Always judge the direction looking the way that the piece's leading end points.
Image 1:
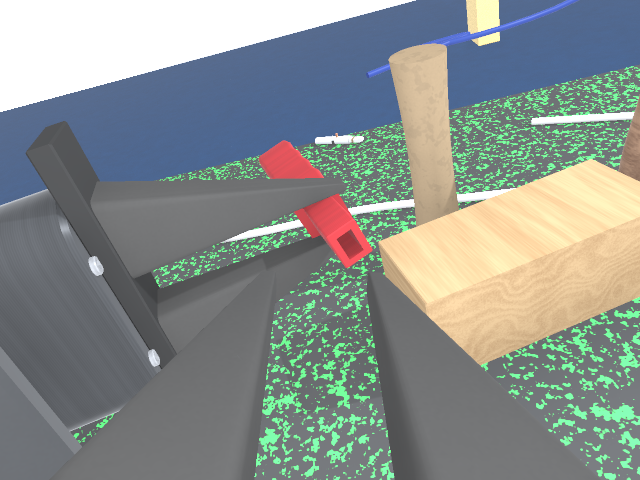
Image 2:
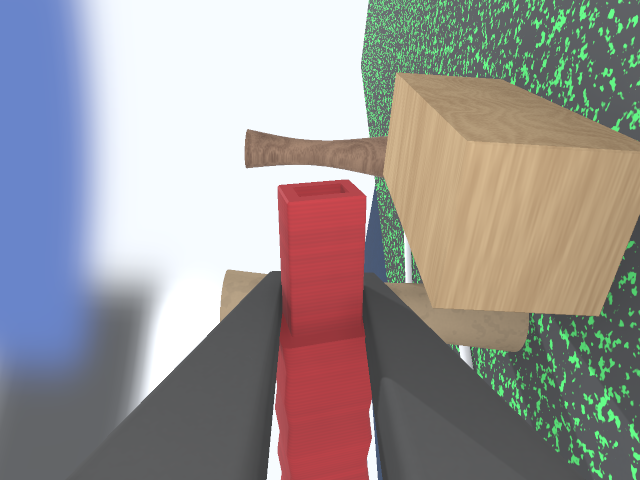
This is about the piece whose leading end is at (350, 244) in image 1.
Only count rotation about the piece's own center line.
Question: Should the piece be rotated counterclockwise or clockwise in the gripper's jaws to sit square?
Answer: Counterclockwise
